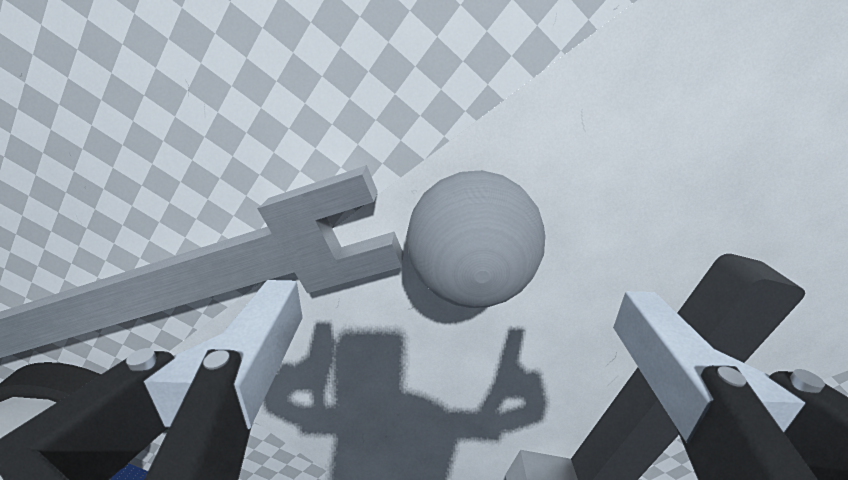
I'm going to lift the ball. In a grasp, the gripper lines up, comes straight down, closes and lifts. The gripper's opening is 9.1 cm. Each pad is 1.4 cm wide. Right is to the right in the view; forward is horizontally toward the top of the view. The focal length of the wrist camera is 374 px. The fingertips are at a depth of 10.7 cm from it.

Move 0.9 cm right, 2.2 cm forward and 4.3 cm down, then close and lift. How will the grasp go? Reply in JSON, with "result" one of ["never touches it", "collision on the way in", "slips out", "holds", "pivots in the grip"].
{"result": "slips out"}
